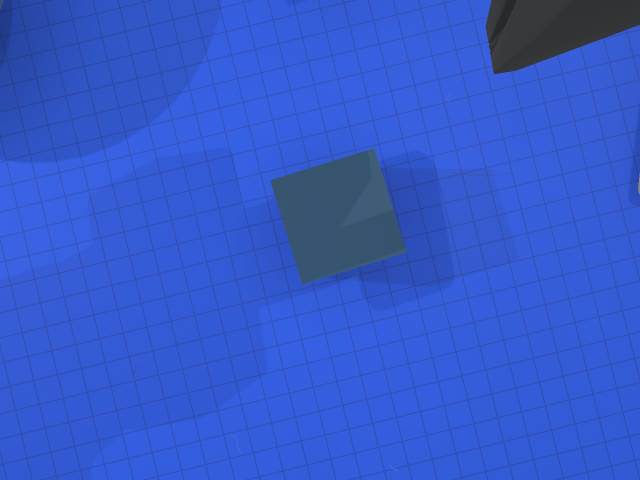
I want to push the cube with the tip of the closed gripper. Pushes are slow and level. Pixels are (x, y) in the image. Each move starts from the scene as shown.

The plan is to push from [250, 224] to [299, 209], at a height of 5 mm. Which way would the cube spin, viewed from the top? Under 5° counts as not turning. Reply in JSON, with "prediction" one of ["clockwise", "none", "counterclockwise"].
{"prediction": "clockwise"}

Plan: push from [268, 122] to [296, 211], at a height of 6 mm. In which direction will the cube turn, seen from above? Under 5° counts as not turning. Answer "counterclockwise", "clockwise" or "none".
counterclockwise

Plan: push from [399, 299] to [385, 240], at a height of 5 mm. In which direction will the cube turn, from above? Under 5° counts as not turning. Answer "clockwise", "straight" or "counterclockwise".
counterclockwise

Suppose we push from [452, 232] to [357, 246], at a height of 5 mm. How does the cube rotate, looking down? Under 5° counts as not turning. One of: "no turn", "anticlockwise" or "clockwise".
clockwise

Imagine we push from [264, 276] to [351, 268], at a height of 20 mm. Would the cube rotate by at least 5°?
Yes.

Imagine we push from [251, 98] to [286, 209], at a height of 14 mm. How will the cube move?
It slides, and turns counterclockwise by about 30° (seen from above).
